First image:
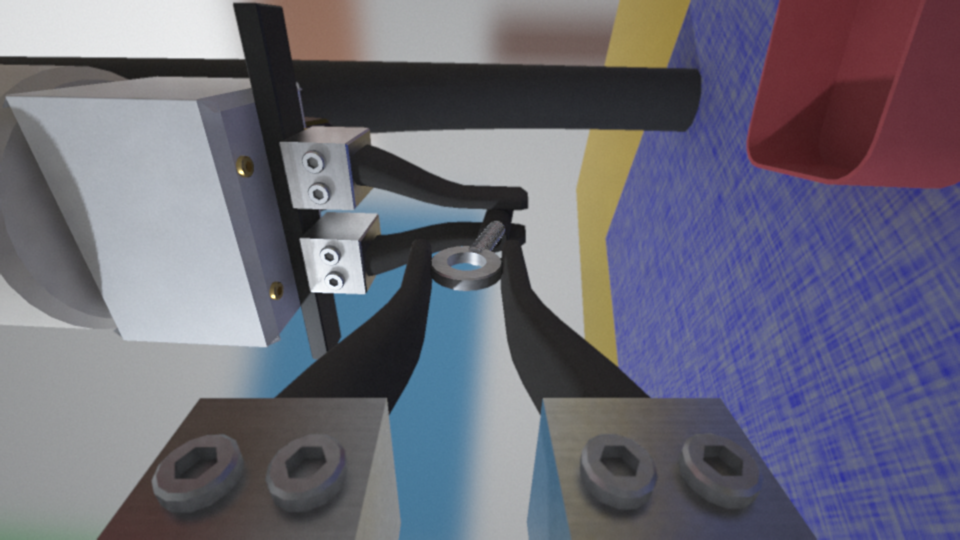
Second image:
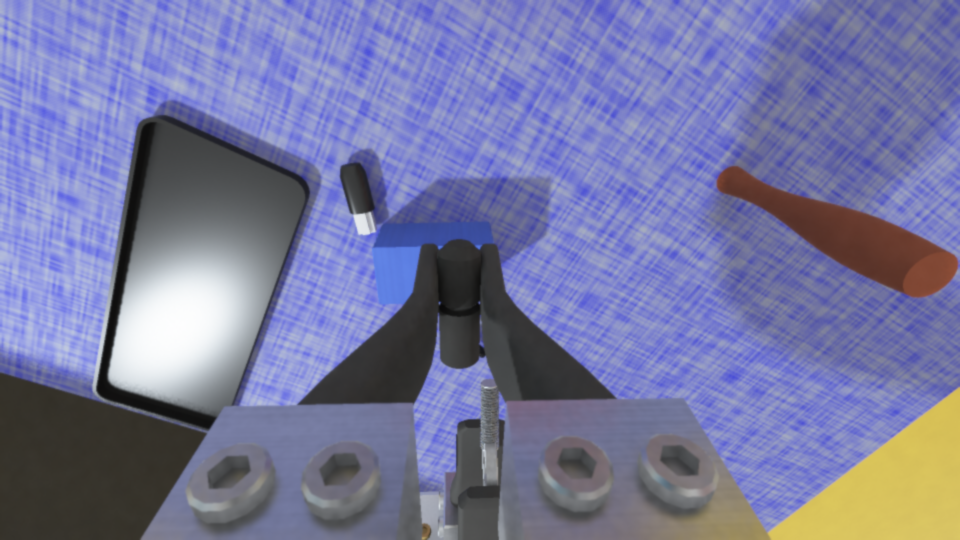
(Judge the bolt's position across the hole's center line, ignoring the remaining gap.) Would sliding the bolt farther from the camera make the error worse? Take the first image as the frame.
No

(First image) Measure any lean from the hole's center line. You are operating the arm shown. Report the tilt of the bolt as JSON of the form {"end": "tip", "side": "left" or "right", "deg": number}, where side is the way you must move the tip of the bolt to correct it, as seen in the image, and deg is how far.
{"end": "tip", "side": "left", "deg": 10.9}

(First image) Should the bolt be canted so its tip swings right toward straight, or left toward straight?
Left

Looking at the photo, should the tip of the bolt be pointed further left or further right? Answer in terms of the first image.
It should be pointed further left.
